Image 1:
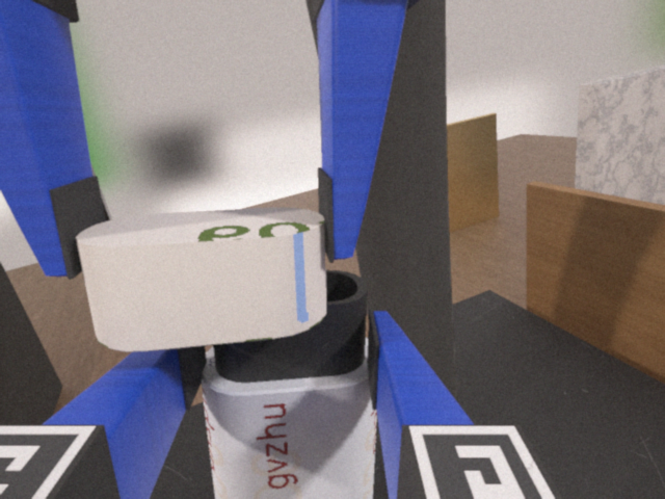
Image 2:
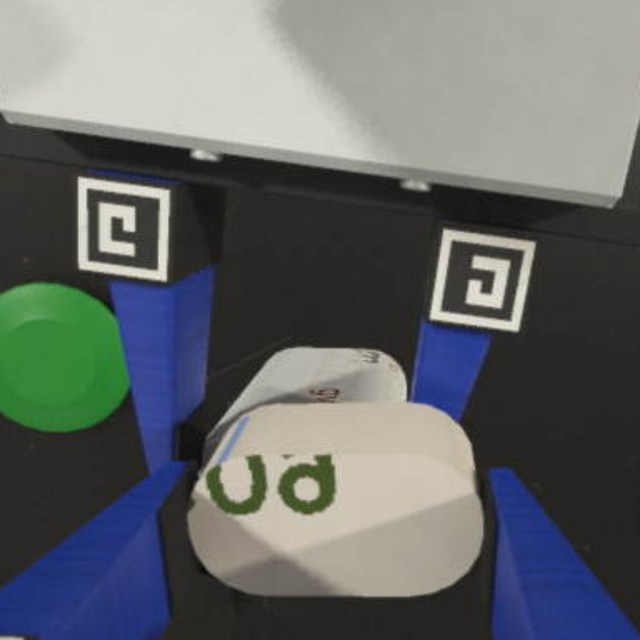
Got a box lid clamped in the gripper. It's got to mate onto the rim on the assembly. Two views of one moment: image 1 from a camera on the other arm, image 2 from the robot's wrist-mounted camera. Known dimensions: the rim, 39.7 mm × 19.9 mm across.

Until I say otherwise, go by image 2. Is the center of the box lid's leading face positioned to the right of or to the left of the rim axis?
right
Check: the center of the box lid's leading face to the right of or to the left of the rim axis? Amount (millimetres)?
8.7 mm right
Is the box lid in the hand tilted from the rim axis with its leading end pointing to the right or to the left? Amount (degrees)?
1.9° left
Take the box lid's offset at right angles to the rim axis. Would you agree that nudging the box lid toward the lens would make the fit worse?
Yes
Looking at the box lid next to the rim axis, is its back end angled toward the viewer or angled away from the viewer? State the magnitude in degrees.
2.9° away
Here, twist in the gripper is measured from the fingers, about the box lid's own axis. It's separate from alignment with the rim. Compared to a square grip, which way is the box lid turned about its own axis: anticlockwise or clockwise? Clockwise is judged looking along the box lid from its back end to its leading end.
anticlockwise
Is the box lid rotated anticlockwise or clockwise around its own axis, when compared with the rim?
anticlockwise
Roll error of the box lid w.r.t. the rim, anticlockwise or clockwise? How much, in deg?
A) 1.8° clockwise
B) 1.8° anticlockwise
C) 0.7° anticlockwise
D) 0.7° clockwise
B
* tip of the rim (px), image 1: (288, 287)
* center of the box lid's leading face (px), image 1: (217, 314)
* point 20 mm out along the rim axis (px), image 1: (286, 211)
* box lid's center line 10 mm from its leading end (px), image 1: (212, 268)
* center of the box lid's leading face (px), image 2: (346, 466)
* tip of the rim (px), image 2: (271, 542)
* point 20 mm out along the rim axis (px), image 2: (244, 608)
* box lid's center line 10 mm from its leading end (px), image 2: (340, 496)
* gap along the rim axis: 3.6 mm
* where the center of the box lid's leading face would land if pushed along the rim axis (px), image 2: (348, 458)
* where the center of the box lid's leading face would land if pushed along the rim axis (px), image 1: (219, 329)
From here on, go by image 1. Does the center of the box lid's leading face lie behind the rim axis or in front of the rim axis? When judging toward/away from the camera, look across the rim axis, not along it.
in front
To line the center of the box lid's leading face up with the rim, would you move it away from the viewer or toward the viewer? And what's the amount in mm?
17.1 mm away
